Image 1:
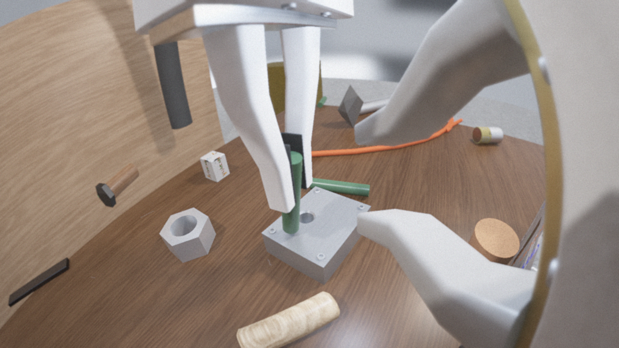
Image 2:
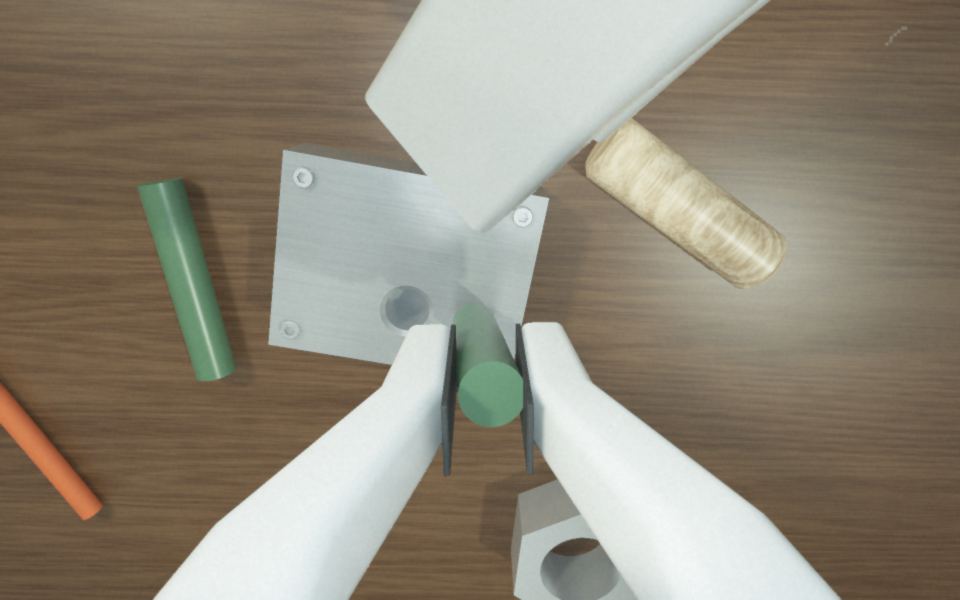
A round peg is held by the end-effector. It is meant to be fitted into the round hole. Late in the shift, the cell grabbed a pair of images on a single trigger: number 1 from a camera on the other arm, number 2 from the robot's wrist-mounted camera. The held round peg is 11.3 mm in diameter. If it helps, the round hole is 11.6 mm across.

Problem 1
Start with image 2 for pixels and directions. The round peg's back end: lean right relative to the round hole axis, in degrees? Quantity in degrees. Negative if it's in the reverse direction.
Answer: 1.8
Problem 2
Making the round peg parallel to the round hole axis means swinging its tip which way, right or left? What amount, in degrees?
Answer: right, 1.8°
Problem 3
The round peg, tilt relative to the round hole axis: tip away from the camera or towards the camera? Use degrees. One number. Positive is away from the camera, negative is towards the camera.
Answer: 10.1
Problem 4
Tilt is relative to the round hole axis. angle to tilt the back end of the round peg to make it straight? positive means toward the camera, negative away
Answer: -10.1°
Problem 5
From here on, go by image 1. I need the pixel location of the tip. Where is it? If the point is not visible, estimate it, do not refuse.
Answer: (290, 227)
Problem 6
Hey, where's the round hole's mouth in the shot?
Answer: (305, 216)
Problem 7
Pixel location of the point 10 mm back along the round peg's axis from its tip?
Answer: (290, 217)
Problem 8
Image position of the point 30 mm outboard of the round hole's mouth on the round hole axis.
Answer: (302, 182)
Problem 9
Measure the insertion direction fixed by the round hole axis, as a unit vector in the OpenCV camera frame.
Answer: [0.07, 0.84, 0.53]
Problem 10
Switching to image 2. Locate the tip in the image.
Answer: (474, 325)
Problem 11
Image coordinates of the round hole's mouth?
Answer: (406, 311)
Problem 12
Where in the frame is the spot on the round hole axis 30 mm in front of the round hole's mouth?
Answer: (391, 359)
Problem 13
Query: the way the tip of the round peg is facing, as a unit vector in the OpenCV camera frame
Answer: [-0.06, -0.16, 0.98]
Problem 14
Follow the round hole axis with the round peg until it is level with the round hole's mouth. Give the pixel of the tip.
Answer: (474, 318)
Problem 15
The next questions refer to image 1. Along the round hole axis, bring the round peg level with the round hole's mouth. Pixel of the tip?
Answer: (291, 232)
